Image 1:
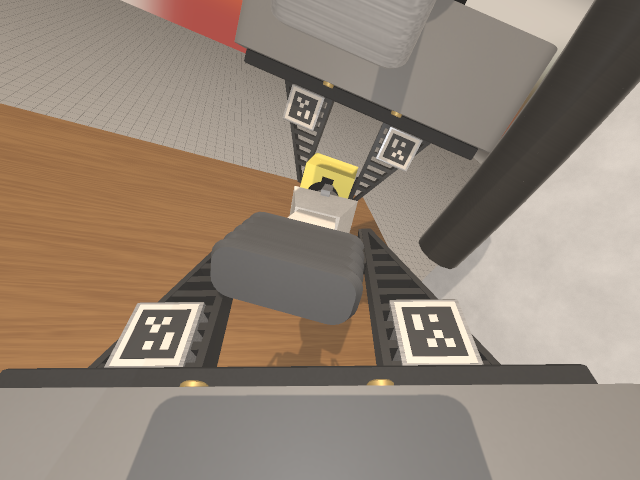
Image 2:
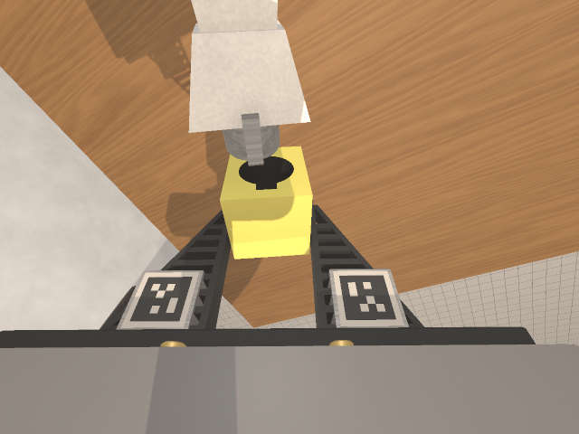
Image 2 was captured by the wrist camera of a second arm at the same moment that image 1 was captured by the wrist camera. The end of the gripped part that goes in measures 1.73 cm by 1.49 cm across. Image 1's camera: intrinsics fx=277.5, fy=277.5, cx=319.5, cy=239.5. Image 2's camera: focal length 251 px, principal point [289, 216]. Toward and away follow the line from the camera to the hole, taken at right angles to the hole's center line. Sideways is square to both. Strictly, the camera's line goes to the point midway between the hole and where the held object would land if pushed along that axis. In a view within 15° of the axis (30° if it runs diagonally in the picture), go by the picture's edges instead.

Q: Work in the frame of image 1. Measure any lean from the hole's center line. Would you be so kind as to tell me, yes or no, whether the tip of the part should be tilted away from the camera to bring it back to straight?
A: No
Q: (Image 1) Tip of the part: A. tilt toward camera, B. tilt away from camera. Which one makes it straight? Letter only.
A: A
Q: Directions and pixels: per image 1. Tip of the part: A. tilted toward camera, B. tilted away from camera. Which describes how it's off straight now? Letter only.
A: B
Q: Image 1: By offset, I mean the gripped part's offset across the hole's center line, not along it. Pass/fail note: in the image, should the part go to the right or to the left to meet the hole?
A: To the left
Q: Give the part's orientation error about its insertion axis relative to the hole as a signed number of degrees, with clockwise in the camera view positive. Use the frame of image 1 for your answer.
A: -6°
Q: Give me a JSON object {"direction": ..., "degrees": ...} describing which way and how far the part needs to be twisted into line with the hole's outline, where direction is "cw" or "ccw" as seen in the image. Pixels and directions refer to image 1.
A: {"direction": "cw", "degrees": 6}
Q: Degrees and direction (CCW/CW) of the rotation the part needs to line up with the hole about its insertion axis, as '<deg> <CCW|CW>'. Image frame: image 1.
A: 6 CW
